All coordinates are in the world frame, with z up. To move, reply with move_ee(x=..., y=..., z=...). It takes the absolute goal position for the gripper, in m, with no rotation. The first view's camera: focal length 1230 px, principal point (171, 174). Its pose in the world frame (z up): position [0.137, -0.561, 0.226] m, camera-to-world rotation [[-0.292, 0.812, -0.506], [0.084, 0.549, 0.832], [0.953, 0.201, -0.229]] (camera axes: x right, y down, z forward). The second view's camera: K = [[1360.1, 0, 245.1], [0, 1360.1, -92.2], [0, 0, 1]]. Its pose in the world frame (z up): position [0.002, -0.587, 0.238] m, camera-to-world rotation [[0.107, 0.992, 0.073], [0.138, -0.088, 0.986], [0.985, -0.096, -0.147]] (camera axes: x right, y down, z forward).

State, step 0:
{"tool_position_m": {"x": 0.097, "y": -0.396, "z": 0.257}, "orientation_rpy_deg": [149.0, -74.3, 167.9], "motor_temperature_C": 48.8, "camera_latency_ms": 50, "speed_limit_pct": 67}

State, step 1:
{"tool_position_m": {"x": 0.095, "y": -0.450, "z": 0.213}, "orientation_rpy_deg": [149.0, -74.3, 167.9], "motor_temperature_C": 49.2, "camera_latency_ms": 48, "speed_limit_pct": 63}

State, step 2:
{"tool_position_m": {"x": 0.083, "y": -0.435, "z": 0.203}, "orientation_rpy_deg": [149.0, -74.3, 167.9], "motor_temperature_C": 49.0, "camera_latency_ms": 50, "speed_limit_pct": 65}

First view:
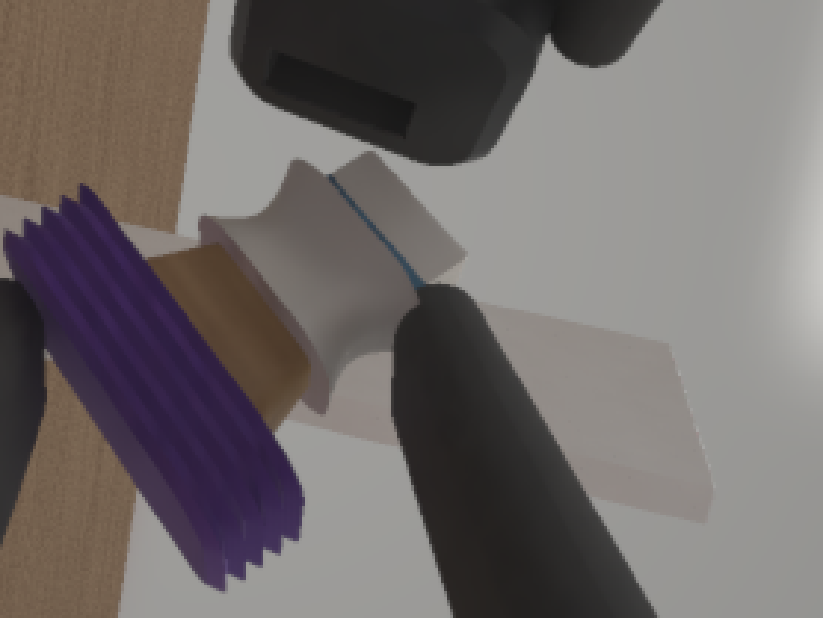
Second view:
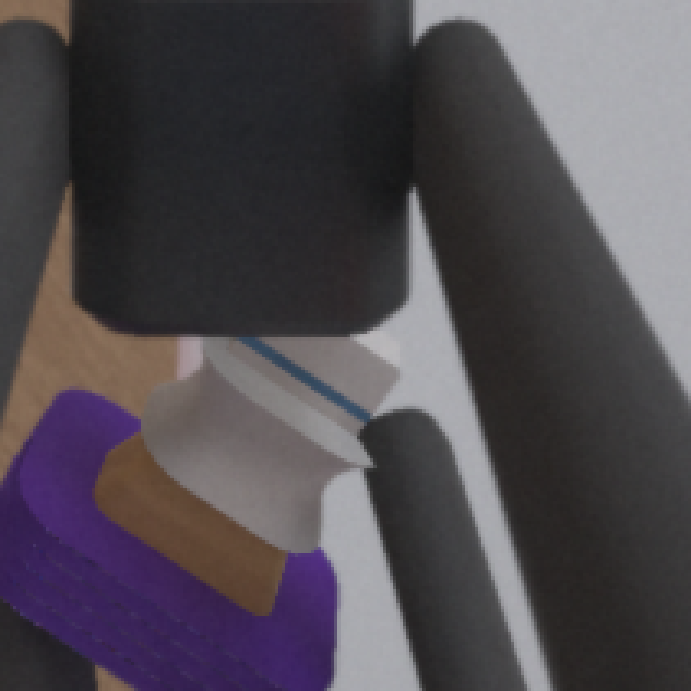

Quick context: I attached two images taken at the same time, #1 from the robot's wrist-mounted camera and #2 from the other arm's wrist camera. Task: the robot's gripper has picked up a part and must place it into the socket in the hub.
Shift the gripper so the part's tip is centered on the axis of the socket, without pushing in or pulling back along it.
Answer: move_ee(x=0.082, y=-0.443, z=0.191)
